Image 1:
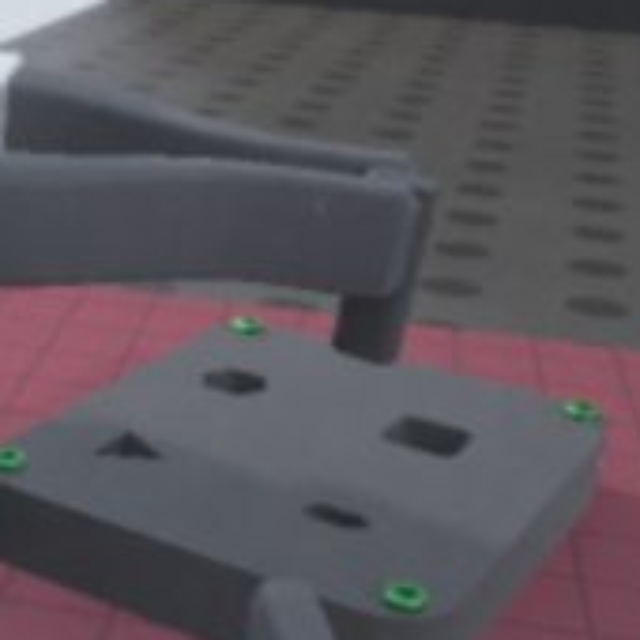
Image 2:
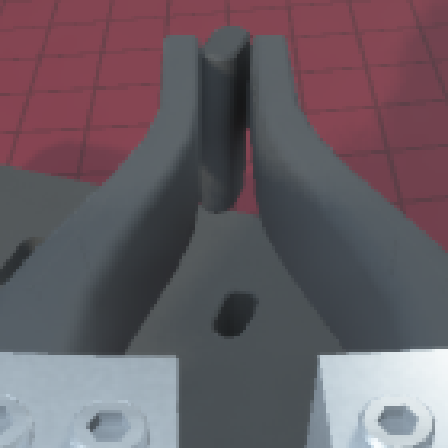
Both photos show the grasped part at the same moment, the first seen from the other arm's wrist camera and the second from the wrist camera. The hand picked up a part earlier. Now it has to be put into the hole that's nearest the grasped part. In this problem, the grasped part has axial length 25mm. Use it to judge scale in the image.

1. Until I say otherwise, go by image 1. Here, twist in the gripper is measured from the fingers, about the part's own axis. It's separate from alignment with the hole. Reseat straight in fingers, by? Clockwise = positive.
-22°
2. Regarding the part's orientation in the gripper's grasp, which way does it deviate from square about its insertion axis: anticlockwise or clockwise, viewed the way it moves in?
Clockwise
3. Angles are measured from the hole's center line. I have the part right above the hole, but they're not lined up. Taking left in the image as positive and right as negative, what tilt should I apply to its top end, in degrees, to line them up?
3°
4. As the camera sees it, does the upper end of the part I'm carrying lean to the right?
Yes
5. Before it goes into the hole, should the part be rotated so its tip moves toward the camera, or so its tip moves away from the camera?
It should be rotated so its tip moves toward the camera.
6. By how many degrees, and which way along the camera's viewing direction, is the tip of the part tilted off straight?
6° away from the camera
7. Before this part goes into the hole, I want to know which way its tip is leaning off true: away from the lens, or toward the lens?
Away from the lens
